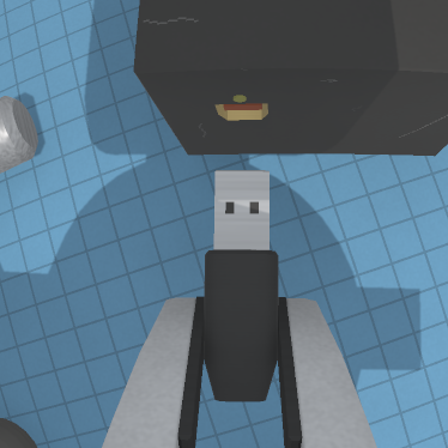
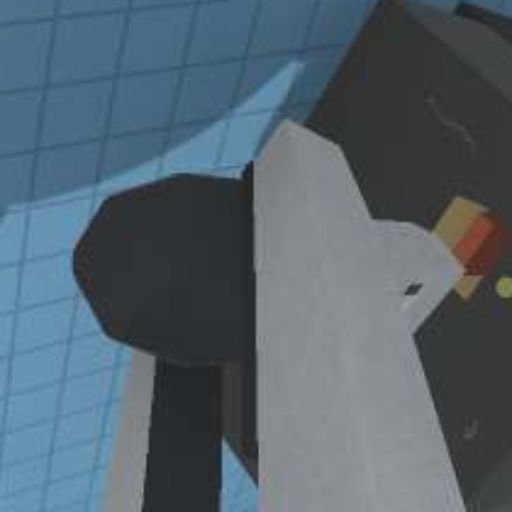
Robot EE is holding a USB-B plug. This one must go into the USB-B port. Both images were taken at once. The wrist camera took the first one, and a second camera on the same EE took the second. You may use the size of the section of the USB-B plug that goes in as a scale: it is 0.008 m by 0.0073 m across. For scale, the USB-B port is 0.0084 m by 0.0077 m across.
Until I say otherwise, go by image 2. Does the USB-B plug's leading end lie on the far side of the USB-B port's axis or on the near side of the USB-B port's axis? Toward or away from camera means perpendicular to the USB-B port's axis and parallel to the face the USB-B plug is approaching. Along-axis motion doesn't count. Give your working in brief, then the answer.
Image 2: tip at (417, 273), USB-B port at (464, 243)
Image 1: tip at (242, 175), USB-B port at (242, 112)
Let g be the gap along the axis, d the offset away from image 2's camera, and s the offset downward in image 2
s ≈ 3.0 mm
In image 2 it looks 4.1 mm out along the axis: 0.56 g + 0.83 d - 0.02 s = 4.1
In image 1 it looks 9.7 mm out along the axis: 0.94 g + 0.25 d - 0.24 s = 9.7
Solving: g = 11.9 mm, d = -3.0 mm
Answer: Near side
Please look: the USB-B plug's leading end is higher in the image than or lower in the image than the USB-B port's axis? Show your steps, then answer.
Tip at (417, 273), USB-B port at (464, 243)
Gap along the axis ≈ 12.0 mm
Pushed straight in, it lands at (490, 273)
Its miss has a component of 30.1 px toward the bottom of the picture
Scale that way ≈ 10.15 px/mm
Offset = 30.1 / 10.15 = 3.0 mm
Answer: Lower
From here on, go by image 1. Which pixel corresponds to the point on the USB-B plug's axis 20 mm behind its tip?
(241, 306)
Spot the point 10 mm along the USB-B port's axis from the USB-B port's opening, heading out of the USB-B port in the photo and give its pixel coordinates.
(242, 169)
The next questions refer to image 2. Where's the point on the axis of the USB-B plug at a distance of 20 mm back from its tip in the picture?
(258, 271)
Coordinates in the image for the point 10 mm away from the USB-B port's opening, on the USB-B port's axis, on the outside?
(403, 240)
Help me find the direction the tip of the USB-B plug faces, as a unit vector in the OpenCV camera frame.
[0.73, 0.11, 0.68]
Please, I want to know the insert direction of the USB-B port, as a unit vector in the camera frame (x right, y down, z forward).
[0.73, 0.11, 0.68]
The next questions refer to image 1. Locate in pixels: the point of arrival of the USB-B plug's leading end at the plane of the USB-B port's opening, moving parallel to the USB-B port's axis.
(242, 102)
